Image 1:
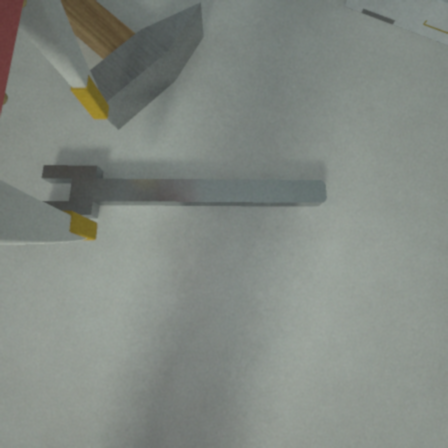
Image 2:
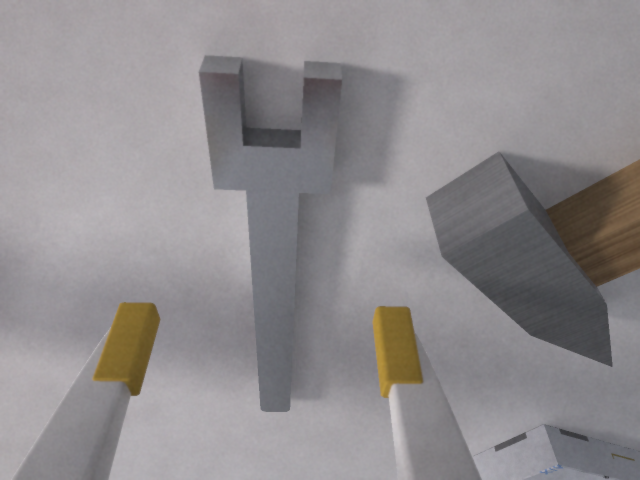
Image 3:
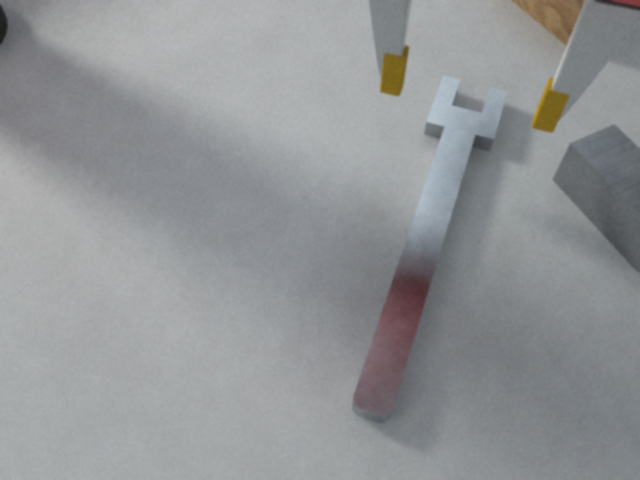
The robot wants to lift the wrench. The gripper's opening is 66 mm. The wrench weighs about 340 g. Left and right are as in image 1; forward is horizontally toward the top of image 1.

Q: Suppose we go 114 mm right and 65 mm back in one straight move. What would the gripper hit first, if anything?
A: Nothing
